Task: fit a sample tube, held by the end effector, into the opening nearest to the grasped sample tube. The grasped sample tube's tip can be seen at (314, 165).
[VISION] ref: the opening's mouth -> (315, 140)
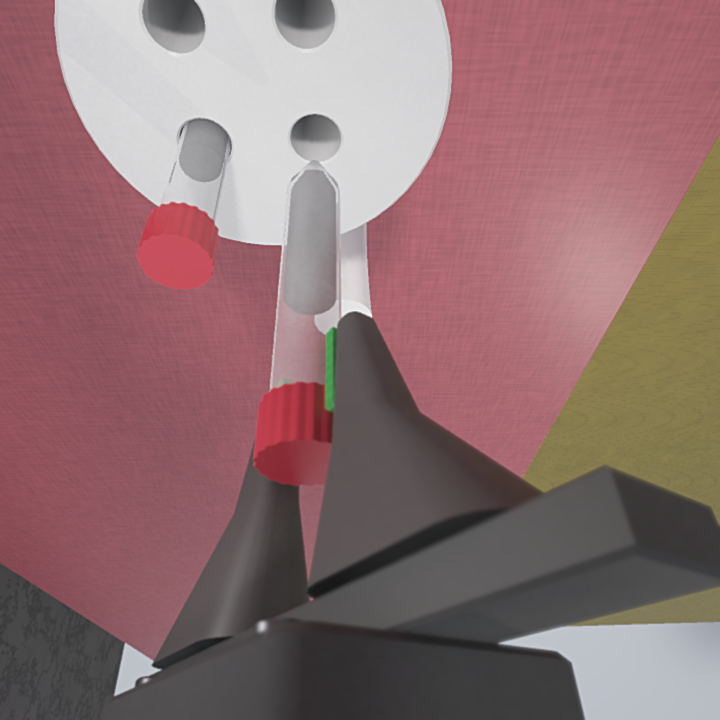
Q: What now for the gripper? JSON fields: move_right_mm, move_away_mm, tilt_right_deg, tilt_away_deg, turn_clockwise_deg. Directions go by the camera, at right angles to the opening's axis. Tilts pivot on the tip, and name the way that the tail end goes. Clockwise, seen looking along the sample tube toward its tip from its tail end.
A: {"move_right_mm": 0.1, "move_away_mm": 0.2, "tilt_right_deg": 0, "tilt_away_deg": 0, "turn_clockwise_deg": 0}
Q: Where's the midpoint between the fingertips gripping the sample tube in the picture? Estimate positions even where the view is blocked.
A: (316, 360)
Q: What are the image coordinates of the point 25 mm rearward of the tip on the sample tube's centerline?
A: (312, 234)
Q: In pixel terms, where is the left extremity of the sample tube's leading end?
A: (308, 165)
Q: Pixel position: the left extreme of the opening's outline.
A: (290, 138)
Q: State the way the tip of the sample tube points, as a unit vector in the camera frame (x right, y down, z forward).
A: [-0.03, -0.79, 0.61]
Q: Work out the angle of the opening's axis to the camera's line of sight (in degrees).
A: 30°
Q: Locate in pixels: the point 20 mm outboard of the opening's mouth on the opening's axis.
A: (314, 188)
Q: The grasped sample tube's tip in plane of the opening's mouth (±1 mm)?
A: no
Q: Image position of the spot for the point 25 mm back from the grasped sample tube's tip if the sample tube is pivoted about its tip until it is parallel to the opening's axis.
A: (312, 234)
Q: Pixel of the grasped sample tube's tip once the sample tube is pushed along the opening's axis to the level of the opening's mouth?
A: (315, 139)
